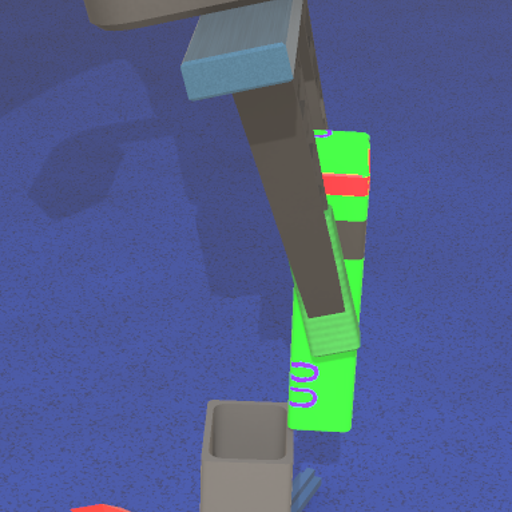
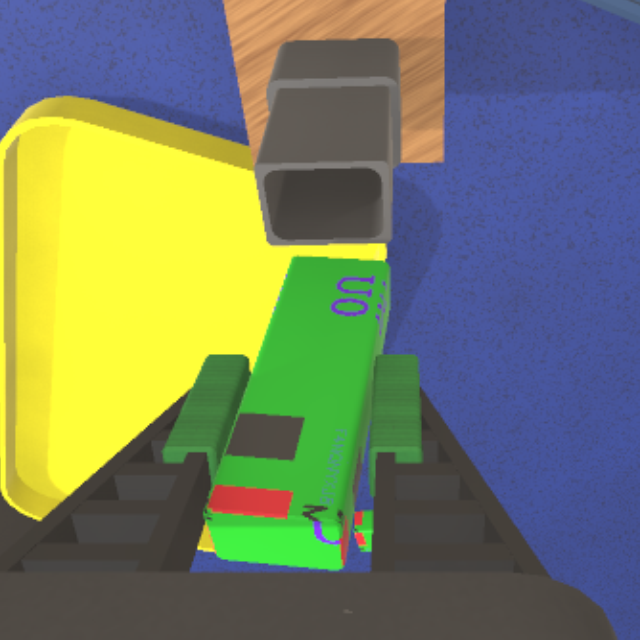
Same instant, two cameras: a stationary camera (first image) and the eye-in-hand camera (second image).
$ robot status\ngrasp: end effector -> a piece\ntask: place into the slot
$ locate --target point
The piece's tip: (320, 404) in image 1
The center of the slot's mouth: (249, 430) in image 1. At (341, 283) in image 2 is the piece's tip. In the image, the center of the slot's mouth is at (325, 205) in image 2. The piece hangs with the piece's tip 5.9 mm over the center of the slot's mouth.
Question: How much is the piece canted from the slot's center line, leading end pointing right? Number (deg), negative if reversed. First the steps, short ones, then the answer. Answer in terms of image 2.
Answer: Leading end at (341, 283)
50 mm back along its center line: (289, 485)
If it were straight, that would be at (322, 486)
The difference has a component of 33.0 px left
At about 6.49 px/mm, that's 33.0 / 6.49 = 5.1 mm
Its back end leans asin(5.1 / 50) = 6° that way, so its leading end points right
Answer: 6
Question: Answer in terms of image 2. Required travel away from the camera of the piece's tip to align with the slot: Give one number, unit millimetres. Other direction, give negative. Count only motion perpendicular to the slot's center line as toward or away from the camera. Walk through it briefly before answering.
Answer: Image 2: leading end at (341, 283), slot at (325, 205)
Image 1: leading end at (320, 404), slot at (249, 430)
Let g be the gap along the axis, d the offset away from image 2's camera, and s the offset to the right in image 2
s ≈ 5.0 mm
In image 2 it looks 15.0 mm out along the axis: 0.55 g + 0.83 d - 0.03 s = 15.0
In image 1 it looks 6.1 mm out along the axis: 0.86 g - 0.1 d + 0.5 s = 6.1
Solving: g = 5.9 mm, d = 14.4 mm
Answer: -14.4
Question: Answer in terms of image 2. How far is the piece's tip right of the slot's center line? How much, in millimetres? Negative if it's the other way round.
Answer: 5.0
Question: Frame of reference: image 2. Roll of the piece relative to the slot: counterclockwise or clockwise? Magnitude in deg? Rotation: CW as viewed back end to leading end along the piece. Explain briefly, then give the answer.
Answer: Across its leading end, its midline runs from (293, 279) to (390, 286)
Matched to the slot, that would run from (294, 281) to (390, 285)
So it's rolled about 2° clockwise
Answer: 2 degrees clockwise
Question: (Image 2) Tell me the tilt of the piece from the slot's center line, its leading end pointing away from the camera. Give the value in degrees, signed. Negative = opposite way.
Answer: -1
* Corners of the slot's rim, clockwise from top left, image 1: (214, 403), (287, 405), (286, 460), (207, 457)
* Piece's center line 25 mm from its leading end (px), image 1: (326, 305)
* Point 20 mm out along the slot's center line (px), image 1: (251, 348)
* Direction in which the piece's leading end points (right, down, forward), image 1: [-0.05, 0.86, 0.50]
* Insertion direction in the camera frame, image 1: [-0.05, 0.91, 0.41]
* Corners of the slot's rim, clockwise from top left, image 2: (261, 170), (380, 167), (384, 237), (273, 240)
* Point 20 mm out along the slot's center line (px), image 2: (316, 267)
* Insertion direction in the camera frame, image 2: [0.00, -0.67, 0.74]
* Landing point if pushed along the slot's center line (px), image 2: (343, 265)
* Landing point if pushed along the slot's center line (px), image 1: (318, 427)
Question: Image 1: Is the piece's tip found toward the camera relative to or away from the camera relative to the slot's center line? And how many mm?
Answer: 2.6 mm away
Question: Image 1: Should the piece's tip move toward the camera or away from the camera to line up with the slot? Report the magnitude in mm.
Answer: 2.6 mm toward
